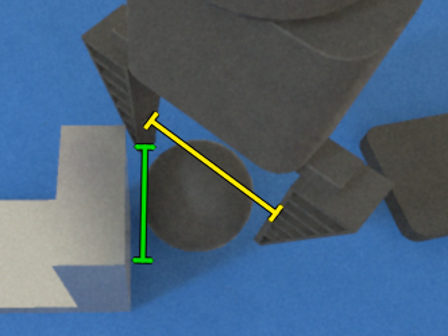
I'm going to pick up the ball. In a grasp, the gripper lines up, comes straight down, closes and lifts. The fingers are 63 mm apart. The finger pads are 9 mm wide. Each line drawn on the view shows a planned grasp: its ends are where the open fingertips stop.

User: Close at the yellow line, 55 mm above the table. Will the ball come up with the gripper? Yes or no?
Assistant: No
